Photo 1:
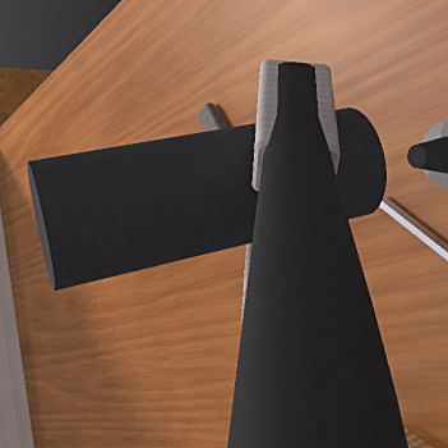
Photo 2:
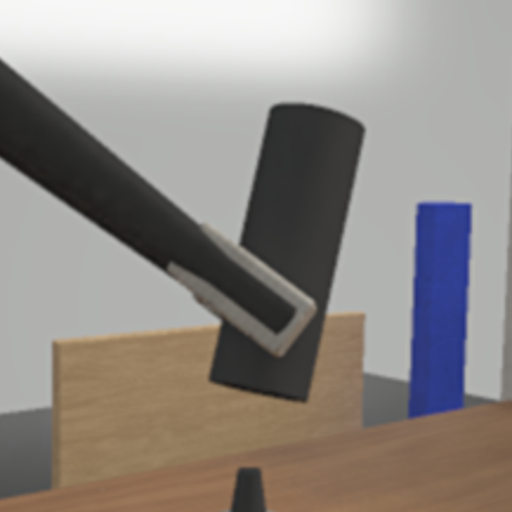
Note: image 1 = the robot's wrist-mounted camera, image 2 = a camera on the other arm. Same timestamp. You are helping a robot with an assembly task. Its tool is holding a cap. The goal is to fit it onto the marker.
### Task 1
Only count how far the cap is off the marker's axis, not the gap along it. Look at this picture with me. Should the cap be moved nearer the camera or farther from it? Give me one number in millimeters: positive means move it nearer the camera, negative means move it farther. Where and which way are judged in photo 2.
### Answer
+1.1 mm

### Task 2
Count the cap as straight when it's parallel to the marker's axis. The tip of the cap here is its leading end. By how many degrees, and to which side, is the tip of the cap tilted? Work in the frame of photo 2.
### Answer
11° to the left

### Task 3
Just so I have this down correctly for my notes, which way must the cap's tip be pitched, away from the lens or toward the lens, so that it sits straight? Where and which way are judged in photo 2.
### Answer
Away

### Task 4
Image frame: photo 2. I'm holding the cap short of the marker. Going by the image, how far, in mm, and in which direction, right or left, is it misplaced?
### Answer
1.3 mm, right

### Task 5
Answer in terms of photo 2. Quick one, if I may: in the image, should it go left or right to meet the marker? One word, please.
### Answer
left

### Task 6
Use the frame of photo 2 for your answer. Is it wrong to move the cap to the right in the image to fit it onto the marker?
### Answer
Yes
